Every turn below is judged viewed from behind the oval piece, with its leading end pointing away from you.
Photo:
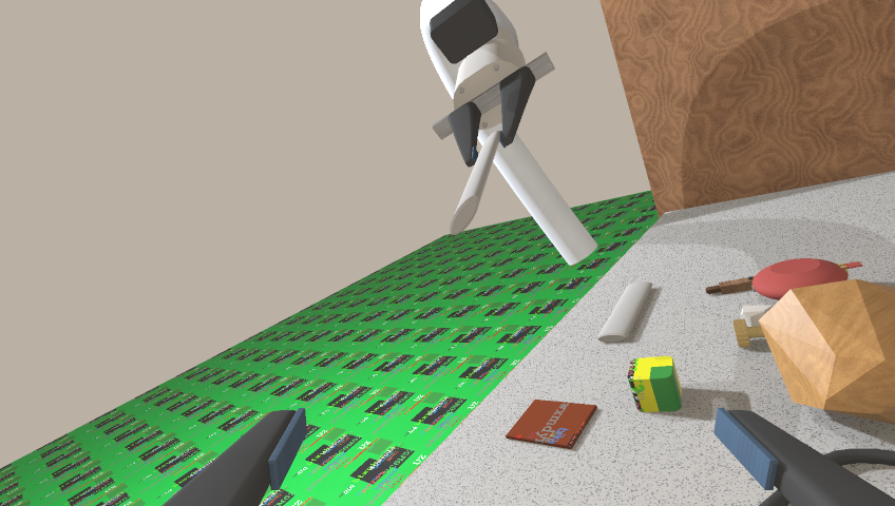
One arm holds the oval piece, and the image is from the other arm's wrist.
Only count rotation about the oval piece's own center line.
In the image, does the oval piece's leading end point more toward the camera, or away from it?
Toward
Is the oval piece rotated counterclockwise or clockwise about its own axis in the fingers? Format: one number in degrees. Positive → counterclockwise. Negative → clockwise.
-28
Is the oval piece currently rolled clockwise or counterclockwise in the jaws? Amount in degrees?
Clockwise, 28°
